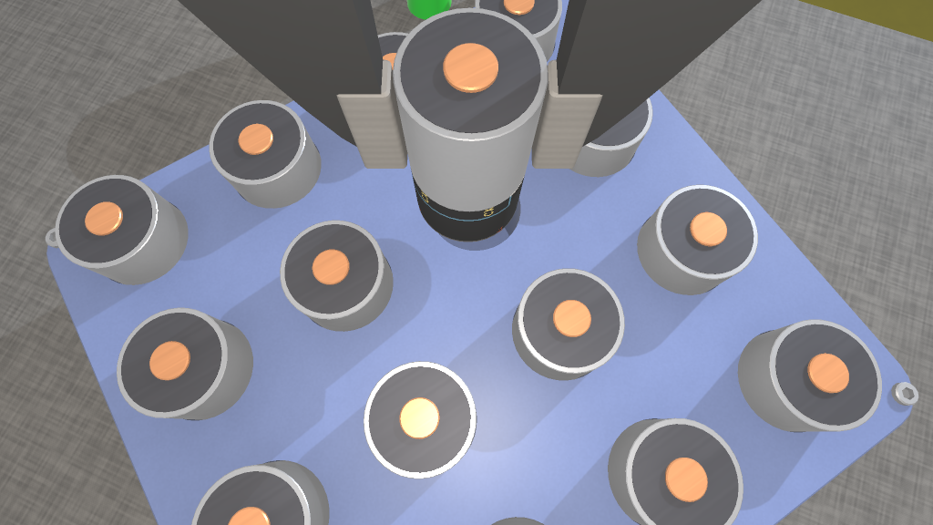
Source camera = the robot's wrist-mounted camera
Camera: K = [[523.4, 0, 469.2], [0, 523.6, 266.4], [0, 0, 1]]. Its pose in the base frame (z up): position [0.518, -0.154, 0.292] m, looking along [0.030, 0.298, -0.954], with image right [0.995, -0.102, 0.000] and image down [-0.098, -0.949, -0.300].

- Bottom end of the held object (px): x=467, y=194
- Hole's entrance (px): x=475, y=207
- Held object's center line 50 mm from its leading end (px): x=470, y=70
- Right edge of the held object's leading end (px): x=518, y=195
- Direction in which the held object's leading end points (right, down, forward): [-0.01, 0.28, 0.96]
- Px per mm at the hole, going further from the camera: 3.2
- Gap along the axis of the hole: 16.7 mm
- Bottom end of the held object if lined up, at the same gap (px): x=475, y=181
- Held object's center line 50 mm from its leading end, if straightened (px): x=466, y=65
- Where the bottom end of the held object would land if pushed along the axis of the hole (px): x=468, y=219

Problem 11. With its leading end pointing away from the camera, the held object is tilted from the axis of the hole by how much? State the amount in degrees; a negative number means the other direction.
1.0

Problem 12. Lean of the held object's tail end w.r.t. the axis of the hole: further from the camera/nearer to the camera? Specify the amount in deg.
Nearer, 1.0°

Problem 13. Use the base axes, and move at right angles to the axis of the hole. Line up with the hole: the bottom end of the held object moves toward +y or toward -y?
+y

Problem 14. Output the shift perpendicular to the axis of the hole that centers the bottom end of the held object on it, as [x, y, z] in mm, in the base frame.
[2.4, 3.6, 0.0]

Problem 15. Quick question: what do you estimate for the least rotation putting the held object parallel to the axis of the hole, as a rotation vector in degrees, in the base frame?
[-1, -1, 0]

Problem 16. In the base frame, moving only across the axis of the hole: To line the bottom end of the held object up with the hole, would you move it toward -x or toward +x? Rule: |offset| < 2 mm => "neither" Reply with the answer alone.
+x

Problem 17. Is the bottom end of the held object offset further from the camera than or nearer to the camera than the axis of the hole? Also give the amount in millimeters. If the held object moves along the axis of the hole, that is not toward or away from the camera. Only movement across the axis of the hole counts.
Nearer, 3.9 mm

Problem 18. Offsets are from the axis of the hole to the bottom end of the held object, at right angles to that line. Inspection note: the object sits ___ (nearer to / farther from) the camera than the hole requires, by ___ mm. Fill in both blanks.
Nearer to, 3.9 mm

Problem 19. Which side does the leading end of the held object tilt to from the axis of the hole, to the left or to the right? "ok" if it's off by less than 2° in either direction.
ok
